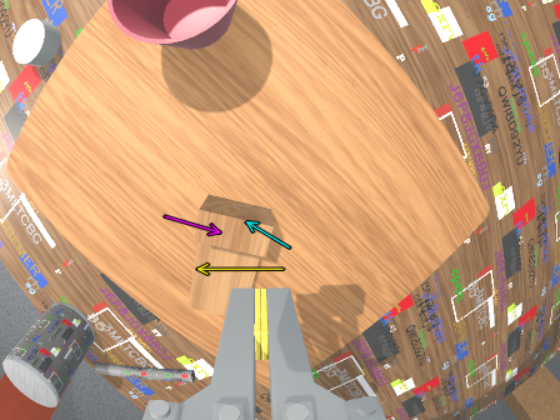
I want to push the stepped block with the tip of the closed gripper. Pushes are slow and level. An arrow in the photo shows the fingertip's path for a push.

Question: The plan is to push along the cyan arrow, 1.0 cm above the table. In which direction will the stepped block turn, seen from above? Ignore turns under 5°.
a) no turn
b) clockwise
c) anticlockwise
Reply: c
